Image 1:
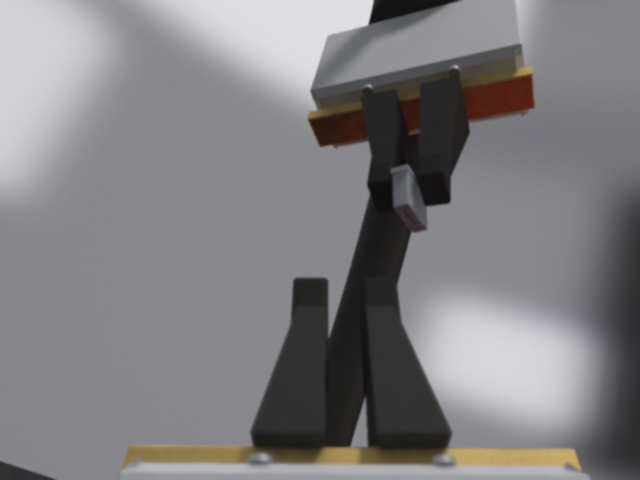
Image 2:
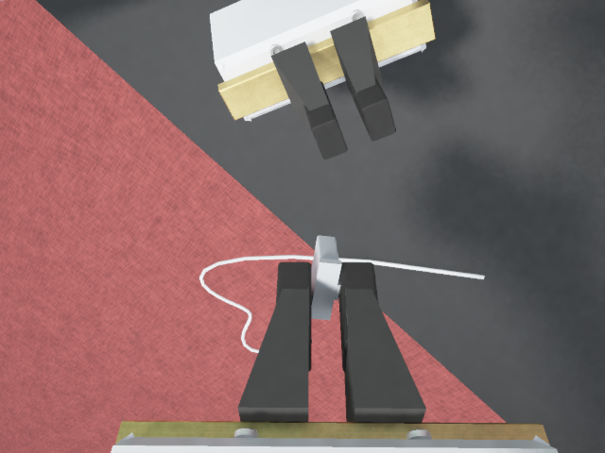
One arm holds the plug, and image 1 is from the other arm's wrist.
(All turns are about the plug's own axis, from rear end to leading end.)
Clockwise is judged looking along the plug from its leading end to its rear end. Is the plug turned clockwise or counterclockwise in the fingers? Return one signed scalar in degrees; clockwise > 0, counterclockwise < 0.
-8
